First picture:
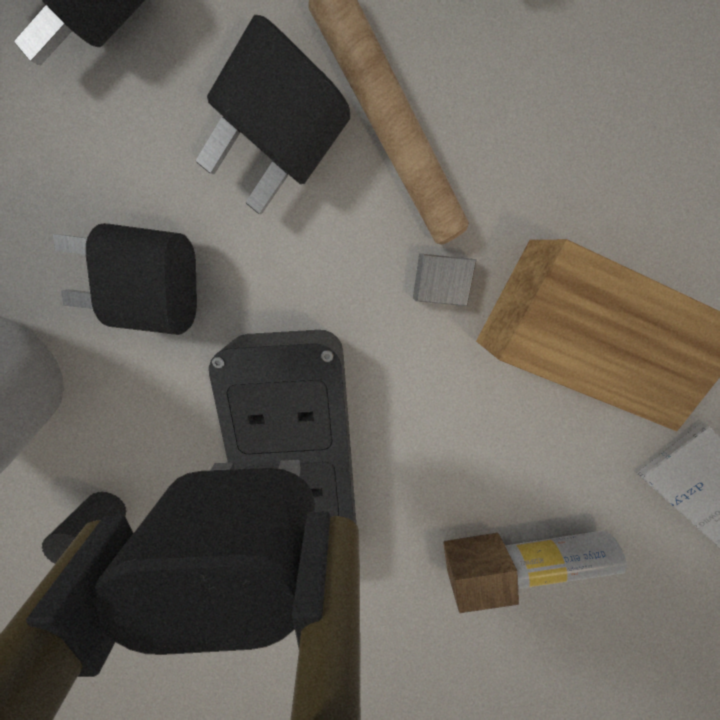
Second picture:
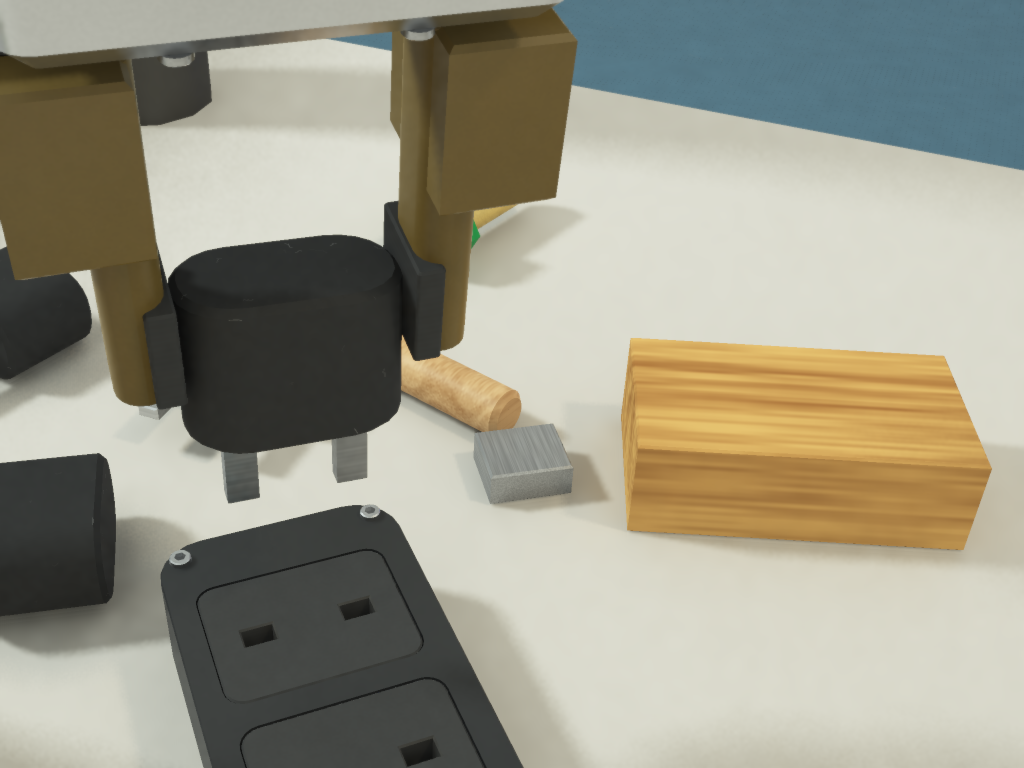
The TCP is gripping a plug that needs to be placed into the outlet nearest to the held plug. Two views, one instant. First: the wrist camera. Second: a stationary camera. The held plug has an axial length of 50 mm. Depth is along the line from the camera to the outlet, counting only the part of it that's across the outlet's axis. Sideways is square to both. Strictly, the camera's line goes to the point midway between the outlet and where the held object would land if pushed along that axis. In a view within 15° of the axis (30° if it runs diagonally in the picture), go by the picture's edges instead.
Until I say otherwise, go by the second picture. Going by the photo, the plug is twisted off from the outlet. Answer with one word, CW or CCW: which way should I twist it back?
CCW
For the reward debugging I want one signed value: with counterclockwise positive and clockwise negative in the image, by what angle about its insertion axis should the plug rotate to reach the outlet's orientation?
2°
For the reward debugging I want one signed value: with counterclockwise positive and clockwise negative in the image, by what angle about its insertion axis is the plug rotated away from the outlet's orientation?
-2°
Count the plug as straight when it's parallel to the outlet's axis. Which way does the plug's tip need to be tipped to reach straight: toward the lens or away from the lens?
Away from the lens, by 2°.
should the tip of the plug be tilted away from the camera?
yes
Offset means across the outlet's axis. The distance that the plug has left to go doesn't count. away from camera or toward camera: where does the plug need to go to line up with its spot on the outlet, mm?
toward camera, 2.1 mm
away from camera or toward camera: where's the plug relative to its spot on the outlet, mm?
away from camera, 2.1 mm
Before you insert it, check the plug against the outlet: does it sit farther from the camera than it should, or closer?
Farther
